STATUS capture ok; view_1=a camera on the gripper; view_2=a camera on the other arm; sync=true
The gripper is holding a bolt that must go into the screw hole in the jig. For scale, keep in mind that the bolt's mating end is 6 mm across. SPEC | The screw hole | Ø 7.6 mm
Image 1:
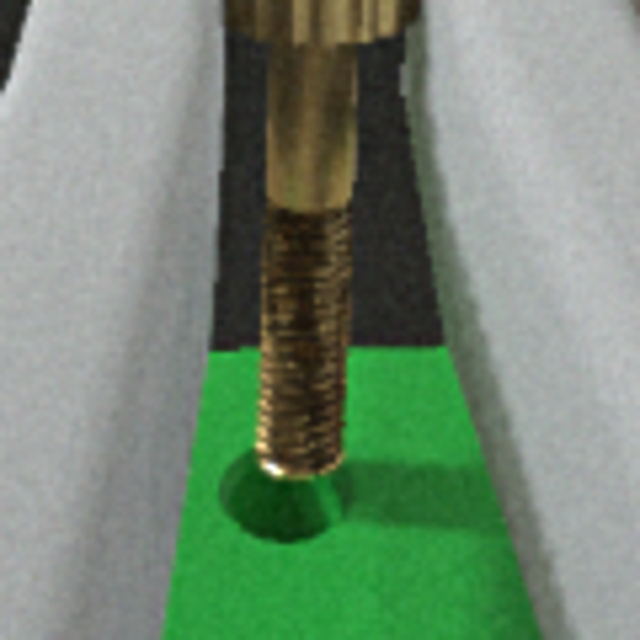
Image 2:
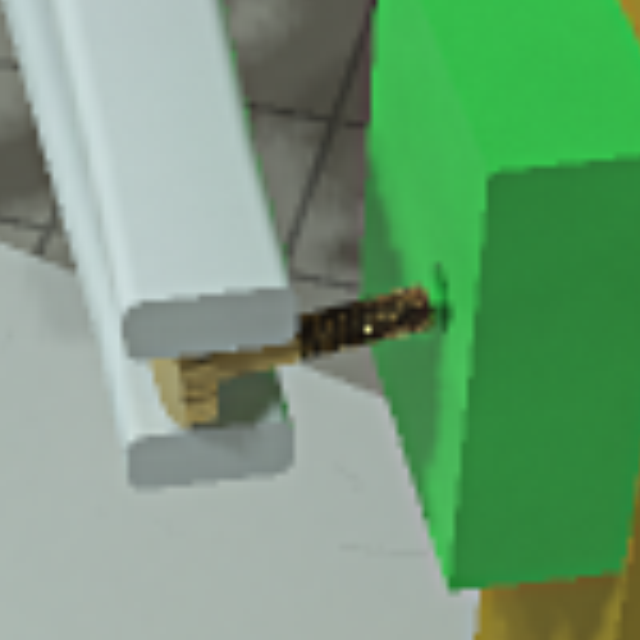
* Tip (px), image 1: (300, 457)
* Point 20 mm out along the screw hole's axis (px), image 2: (284, 314)

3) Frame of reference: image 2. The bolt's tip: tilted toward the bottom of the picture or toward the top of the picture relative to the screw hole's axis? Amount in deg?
7° up

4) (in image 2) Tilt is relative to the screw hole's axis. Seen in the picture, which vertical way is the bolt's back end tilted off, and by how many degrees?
Down, 7°
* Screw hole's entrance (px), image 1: (287, 491)
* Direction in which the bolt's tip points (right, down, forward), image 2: [0.96, -0.21, 0.15]
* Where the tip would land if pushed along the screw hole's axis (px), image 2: (441, 305)
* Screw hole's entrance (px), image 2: (440, 296)
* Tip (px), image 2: (426, 307)
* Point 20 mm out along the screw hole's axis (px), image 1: (302, 227)

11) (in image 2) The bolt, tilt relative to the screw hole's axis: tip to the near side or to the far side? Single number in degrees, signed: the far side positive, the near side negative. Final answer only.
8

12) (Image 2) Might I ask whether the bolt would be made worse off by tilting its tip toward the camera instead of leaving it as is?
No
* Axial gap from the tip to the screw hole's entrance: 2.0 mm
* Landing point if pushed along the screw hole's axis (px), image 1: (299, 482)
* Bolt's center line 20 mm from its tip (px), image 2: (278, 343)
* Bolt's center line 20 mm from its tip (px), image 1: (310, 164)
